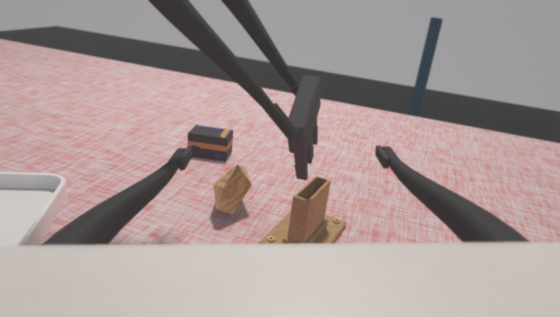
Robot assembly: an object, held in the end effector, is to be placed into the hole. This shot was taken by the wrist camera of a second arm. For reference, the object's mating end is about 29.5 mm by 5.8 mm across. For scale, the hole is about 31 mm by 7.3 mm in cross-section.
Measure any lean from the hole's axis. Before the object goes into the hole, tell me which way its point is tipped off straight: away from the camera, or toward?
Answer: Away
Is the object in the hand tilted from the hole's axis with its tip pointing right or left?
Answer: right
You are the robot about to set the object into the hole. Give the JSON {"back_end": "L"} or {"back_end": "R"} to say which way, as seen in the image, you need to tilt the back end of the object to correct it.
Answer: {"back_end": "R"}
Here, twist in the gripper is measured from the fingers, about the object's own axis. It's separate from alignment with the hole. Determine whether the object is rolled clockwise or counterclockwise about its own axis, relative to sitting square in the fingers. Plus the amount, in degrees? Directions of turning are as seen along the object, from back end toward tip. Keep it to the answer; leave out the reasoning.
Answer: 0.7 degrees clockwise
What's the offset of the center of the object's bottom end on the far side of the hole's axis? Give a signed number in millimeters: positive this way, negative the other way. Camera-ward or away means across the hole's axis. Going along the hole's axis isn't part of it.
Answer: -12.6
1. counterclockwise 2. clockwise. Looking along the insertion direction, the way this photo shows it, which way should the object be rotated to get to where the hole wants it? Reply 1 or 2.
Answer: 2
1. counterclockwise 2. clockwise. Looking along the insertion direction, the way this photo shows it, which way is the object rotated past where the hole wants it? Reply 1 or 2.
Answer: 1
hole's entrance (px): [312, 187]
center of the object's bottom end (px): [307, 159]
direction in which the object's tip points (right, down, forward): [0.09, 0.57, 0.82]
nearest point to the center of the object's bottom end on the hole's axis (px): [318, 152]
